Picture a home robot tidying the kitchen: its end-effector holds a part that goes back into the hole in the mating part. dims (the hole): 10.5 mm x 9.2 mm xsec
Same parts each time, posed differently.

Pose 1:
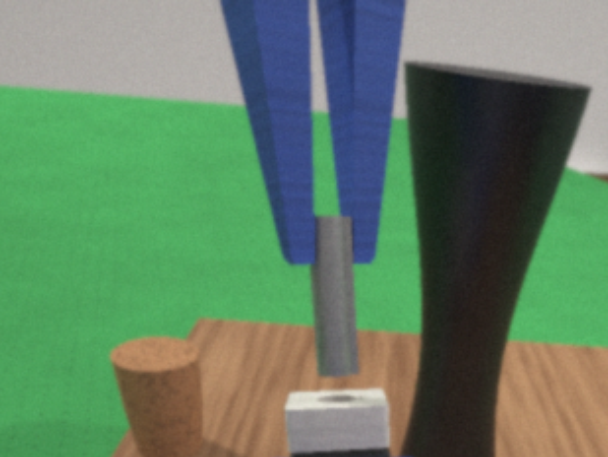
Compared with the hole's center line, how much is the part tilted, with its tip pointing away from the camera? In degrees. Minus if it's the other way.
0
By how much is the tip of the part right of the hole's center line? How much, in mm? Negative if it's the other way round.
0
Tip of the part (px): [335, 374]
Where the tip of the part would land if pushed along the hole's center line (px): [337, 398]

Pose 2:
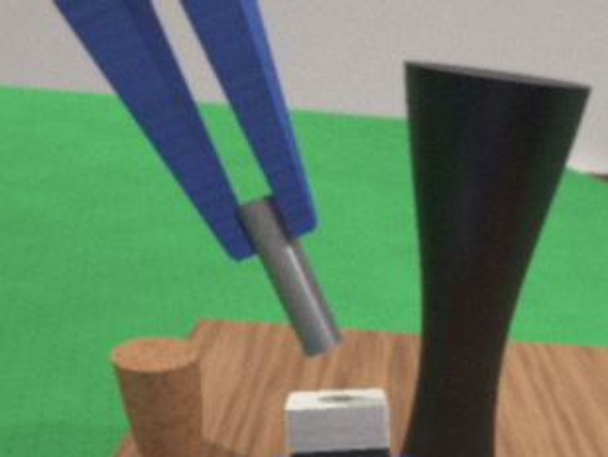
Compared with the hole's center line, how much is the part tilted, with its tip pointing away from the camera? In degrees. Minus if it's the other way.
2
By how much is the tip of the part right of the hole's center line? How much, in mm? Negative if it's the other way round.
-3
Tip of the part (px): [322, 350]
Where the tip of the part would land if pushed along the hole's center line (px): [325, 397]

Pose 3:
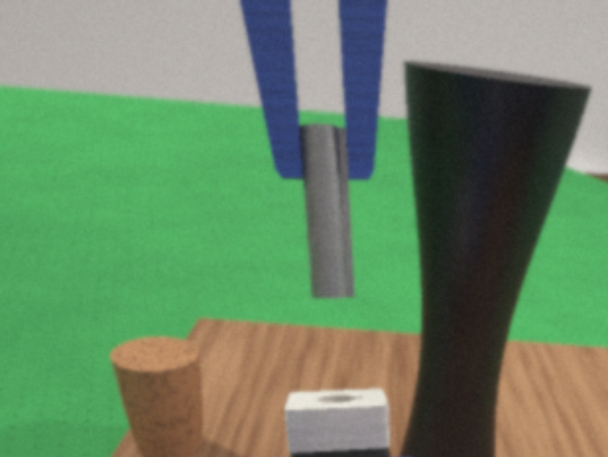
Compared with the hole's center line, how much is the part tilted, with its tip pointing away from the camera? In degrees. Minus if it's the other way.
0
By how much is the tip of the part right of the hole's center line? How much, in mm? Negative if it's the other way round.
0
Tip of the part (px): [330, 297]
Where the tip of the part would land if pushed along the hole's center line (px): [336, 398]

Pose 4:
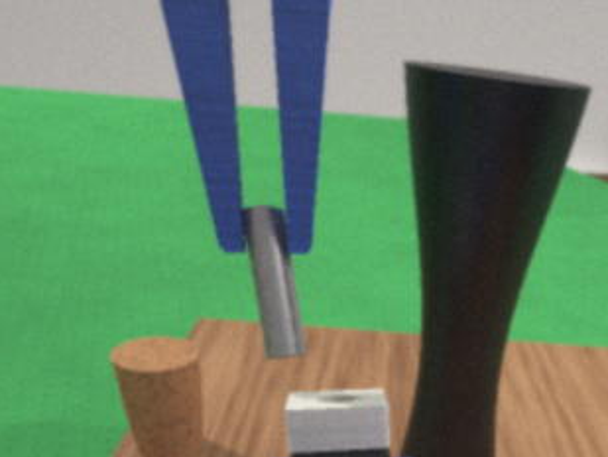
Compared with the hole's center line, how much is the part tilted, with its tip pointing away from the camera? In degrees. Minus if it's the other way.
-11
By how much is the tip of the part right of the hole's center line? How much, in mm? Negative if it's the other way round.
-11
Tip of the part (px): [284, 356]
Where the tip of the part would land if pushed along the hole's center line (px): [287, 393]

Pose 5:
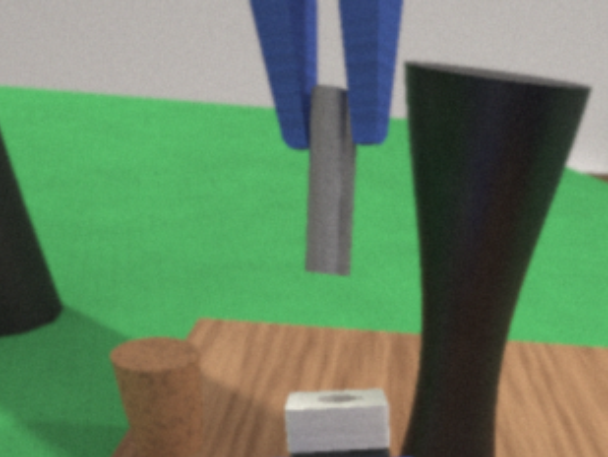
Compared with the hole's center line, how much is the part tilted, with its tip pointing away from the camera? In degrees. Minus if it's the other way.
-1
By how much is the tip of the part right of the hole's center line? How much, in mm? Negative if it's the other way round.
-1
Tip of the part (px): [324, 273]
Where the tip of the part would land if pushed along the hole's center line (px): [333, 406]

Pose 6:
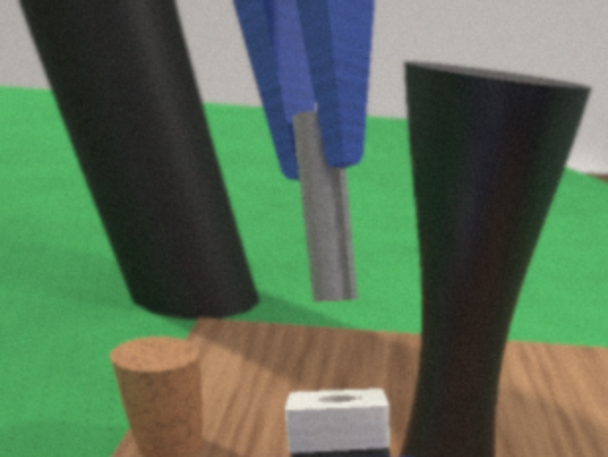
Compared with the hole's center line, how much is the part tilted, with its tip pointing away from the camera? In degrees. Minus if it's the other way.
-4
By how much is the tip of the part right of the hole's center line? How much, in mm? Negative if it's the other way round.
1
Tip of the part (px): [332, 300]
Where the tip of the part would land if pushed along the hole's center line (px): [340, 410]

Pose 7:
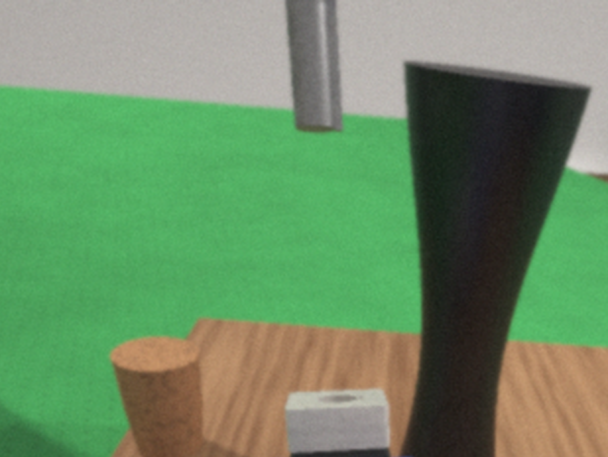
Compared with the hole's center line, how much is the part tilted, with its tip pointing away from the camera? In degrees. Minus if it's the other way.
0
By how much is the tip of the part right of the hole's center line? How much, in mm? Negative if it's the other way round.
-1
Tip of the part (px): [315, 128]
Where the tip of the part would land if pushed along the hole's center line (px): [333, 402]

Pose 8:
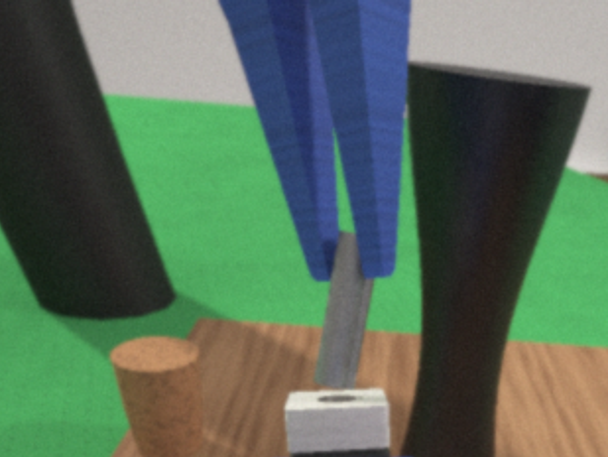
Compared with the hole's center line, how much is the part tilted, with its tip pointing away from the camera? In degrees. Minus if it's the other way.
0
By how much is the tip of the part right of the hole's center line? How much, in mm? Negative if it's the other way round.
-1
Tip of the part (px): [331, 384]
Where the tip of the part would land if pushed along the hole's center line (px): [331, 397]
